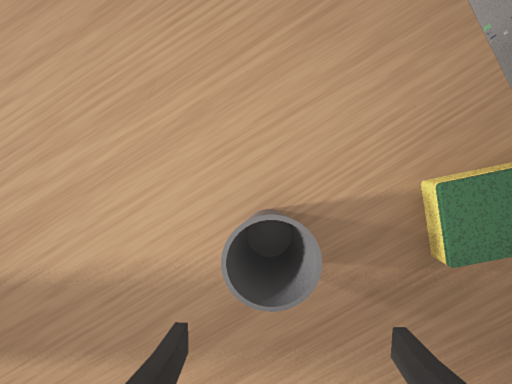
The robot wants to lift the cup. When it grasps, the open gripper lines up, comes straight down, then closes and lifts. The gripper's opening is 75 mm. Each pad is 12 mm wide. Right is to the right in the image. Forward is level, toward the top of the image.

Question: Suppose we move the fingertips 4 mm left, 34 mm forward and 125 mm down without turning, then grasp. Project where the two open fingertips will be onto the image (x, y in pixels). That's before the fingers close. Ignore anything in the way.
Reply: (222, 197) and (320, 199)

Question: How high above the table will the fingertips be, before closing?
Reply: 38 mm

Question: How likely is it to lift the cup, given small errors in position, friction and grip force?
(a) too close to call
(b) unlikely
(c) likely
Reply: b

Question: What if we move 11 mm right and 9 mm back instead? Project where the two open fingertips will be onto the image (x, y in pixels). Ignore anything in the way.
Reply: (217, 359) and (420, 364)

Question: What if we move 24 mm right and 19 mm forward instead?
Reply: (251, 291) and (461, 295)
